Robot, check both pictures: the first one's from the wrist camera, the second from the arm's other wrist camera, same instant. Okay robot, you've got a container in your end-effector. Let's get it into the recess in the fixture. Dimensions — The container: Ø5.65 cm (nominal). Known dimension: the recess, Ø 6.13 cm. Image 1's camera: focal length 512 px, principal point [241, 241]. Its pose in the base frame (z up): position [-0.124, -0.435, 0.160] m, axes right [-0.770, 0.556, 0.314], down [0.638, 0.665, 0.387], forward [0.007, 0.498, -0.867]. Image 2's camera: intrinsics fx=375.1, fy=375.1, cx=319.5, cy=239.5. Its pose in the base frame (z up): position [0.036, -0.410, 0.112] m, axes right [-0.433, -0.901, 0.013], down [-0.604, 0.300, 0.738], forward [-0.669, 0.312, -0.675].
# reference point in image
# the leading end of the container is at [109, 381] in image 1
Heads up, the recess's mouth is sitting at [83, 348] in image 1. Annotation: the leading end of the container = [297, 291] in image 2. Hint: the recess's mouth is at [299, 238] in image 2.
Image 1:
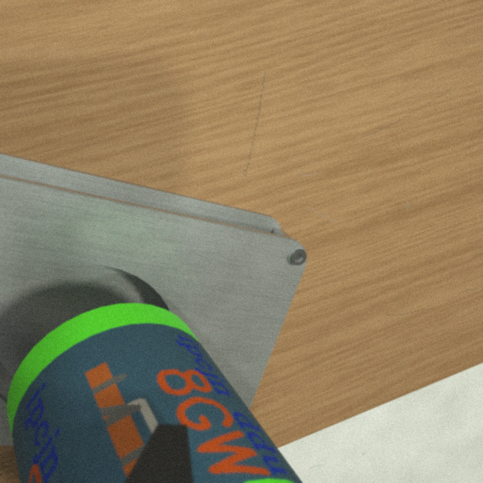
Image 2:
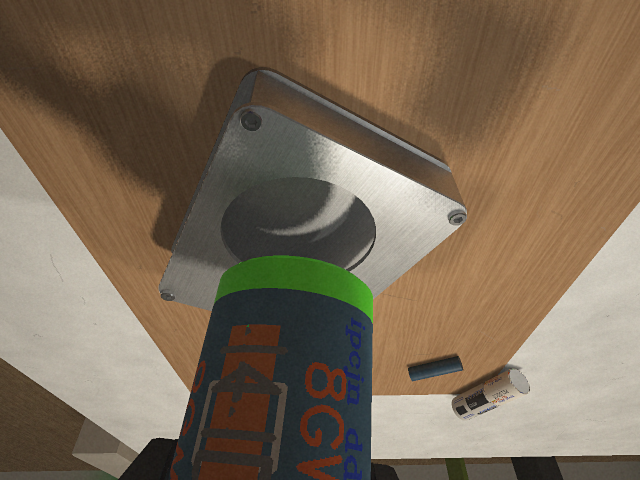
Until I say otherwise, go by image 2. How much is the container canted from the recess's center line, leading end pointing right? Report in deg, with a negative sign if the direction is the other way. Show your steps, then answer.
Leading end at [297, 291]
50 mm back along its center line: [276, 441]
If it were straight, that would be at [292, 437]
The difference has a component of 15.5 px left
At about 3.42 px/mm, that's 15.5 / 3.42 = 4.5 mm
Its rear end leans asin(4.5 / 50) = 5° that way, so its leading end points right
Answer: +5
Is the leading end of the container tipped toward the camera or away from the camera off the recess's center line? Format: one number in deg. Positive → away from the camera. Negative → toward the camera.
-10
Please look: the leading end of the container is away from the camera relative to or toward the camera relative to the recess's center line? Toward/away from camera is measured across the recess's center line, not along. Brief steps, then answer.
Image 2: leading end at [297, 291], recess at [299, 238]
Image 1: leading end at [109, 381], recess at [83, 348]
Let g be the gap along the axis, d the offset away from image 2's camera, and s the offset to the right in image 2
s ≈ 0.0 mm
In image 2 it looks 19.7 mm out along the axis: 0.74 g + 0.68 d = 19.7
In image 1 it looks 6.6 mm across the axis (right is positive): 0.99 d - 0.17 s = 6.6
Solving: g = 20.5 mm, d = 6.7 mm
Answer: Away
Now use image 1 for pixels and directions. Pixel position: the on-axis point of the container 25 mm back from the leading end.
[136, 441]
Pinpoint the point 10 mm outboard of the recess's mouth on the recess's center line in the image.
[84, 366]
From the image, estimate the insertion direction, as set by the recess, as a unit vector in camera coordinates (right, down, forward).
[-0.31, -0.39, 0.87]
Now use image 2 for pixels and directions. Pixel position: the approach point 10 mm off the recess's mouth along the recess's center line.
[298, 257]
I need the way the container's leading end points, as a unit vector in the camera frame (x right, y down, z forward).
[0.09, -0.84, 0.54]
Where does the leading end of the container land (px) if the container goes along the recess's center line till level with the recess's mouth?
[298, 249]
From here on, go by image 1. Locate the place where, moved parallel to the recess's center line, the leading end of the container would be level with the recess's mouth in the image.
[103, 342]
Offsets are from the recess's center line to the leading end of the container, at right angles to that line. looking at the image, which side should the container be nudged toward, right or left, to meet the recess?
left
